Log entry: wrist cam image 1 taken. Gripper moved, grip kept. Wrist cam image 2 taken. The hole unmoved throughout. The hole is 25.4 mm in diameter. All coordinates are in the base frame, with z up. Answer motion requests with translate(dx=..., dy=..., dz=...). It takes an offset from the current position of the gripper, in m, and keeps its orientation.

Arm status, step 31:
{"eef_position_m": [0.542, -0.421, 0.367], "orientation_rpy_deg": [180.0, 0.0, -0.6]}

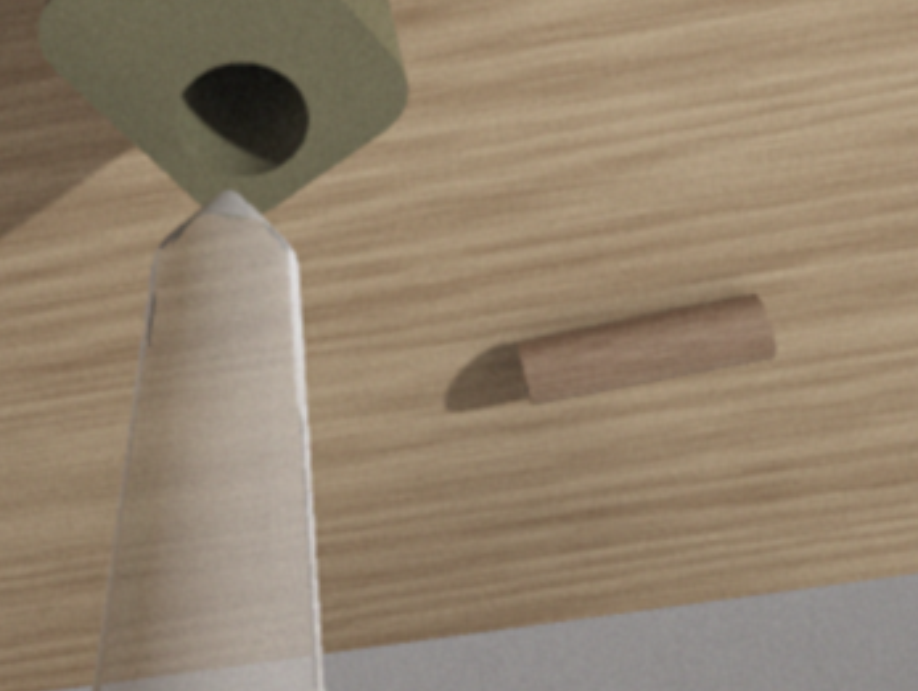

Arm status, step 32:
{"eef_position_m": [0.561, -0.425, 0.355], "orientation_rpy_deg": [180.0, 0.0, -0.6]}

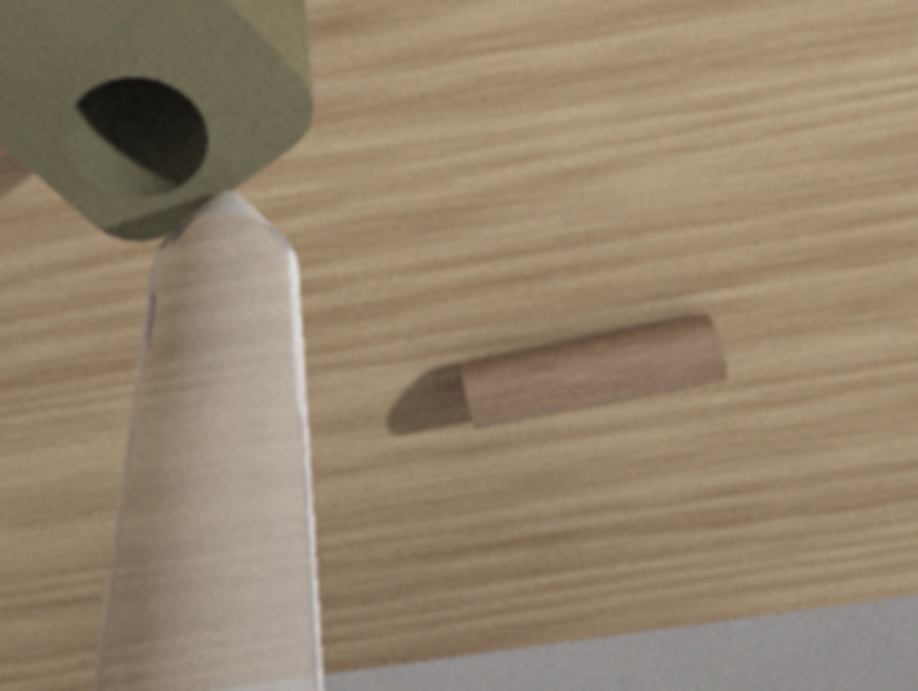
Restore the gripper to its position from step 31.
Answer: translate(dx=-0.019, dy=0.004, dz=0.012)

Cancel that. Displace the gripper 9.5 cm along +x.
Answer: translate(dx=0.095, dy=0.000, dz=0.000)
